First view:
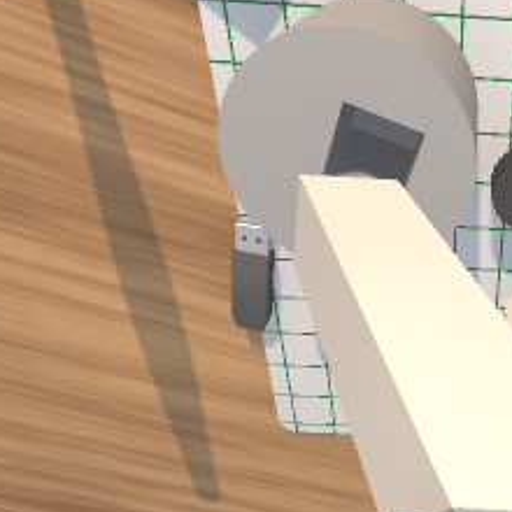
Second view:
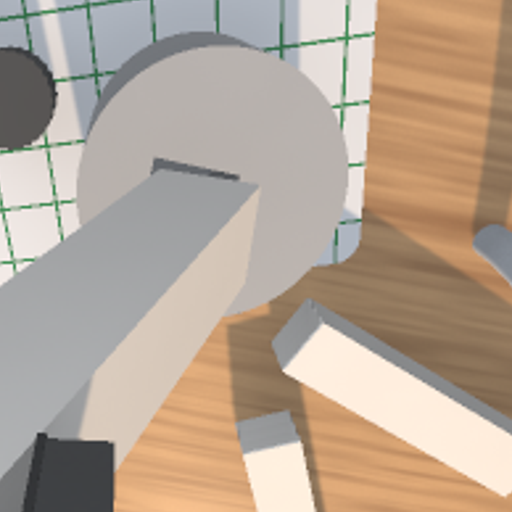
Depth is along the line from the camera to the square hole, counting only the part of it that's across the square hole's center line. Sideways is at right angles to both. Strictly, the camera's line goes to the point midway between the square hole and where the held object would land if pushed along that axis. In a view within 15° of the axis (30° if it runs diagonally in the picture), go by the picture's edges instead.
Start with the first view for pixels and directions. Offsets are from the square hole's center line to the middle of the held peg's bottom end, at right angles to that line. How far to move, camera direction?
5 mm toward the camera.

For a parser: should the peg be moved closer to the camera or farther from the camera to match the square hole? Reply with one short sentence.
It should be moved closer to the camera.

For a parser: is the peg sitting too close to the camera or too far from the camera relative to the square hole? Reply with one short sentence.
It is too far from the camera.

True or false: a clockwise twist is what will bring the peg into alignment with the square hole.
True

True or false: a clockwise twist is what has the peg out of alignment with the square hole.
False

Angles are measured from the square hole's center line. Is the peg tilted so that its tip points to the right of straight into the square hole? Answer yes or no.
no

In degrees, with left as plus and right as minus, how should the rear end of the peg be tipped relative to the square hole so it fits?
+22°

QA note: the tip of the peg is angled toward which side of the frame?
Left
